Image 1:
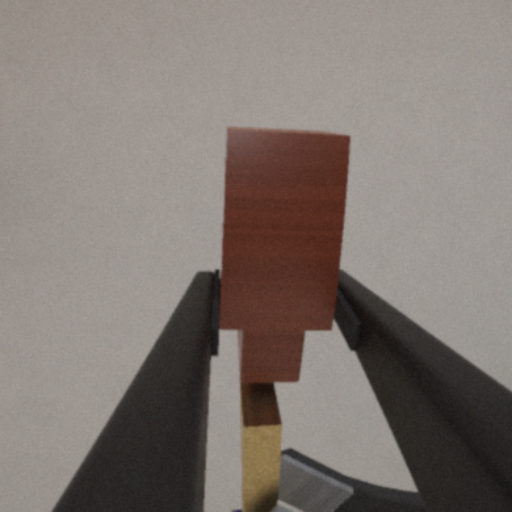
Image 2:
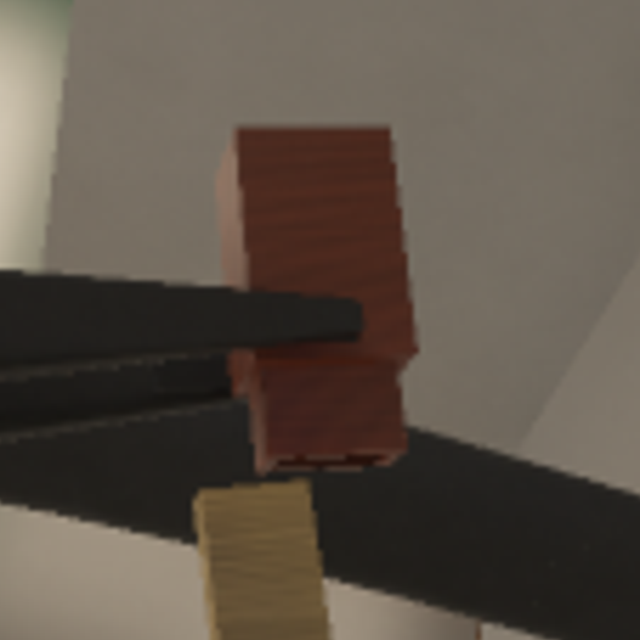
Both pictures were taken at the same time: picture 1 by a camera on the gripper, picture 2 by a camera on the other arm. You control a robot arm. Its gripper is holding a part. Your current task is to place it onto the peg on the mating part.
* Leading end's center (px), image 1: (265, 357)
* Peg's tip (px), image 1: (259, 400)
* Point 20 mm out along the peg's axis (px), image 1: (259, 302)
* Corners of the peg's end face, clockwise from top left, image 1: (239, 379), (272, 377), (282, 424), (243, 427)
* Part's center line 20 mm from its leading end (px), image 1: (273, 263)
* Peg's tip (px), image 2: (250, 491)
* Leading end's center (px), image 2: (331, 462)
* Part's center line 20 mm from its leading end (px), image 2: (316, 316)
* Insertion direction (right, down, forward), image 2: [0.15, 0.91, -0.38]
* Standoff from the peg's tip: 2.3 mm
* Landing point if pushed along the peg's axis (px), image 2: (333, 479)
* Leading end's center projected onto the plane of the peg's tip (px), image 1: (265, 367)

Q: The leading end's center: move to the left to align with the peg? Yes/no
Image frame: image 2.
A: Yes

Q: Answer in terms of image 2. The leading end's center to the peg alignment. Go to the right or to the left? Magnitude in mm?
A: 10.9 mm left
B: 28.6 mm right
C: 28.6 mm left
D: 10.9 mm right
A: A

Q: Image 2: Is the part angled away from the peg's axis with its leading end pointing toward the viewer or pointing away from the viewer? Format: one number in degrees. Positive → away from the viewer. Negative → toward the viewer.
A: 4

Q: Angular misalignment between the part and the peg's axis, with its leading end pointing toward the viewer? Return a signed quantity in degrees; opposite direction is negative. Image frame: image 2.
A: -4

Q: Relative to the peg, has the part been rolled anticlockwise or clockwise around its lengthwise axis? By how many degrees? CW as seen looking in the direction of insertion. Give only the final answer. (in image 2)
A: 1° clockwise

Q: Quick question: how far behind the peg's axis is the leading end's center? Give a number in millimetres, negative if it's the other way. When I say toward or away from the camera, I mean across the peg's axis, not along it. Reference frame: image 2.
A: 0.3

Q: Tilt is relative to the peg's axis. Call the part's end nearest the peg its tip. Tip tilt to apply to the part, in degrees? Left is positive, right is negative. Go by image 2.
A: -3°

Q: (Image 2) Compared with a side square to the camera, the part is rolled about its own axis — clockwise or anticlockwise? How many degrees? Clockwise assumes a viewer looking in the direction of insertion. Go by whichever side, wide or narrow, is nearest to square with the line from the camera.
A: 13° anticlockwise
